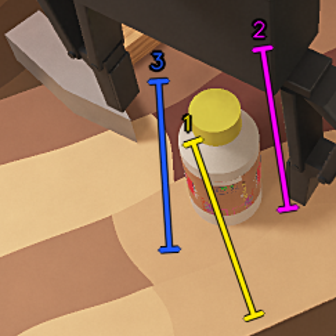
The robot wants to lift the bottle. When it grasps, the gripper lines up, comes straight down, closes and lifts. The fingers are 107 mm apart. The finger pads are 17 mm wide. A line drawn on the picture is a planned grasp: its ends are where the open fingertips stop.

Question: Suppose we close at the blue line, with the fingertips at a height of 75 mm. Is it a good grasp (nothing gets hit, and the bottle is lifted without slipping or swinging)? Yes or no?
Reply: No
